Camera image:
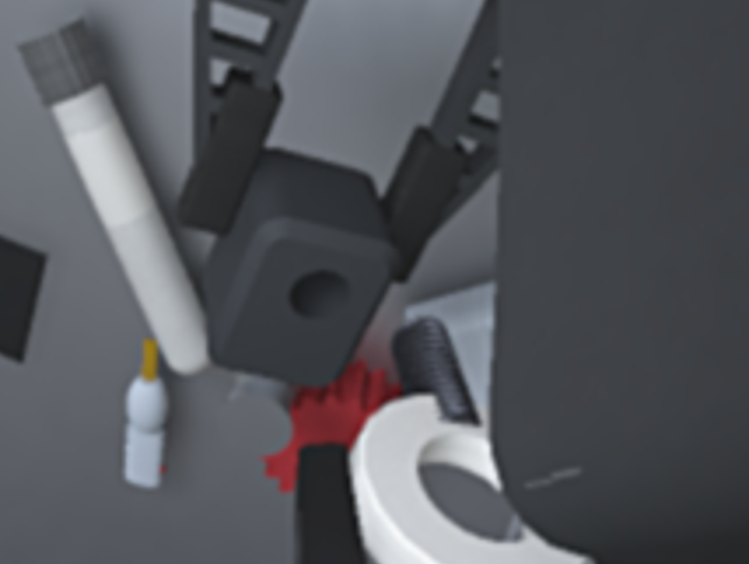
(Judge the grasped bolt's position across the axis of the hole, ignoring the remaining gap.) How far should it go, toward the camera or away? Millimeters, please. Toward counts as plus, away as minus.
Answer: -2 mm
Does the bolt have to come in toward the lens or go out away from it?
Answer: out
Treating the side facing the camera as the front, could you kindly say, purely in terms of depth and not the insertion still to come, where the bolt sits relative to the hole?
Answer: In front of it
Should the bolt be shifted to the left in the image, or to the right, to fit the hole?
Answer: It should be shifted to the left.
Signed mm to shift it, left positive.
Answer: 12 mm
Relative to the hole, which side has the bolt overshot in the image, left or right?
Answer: Right
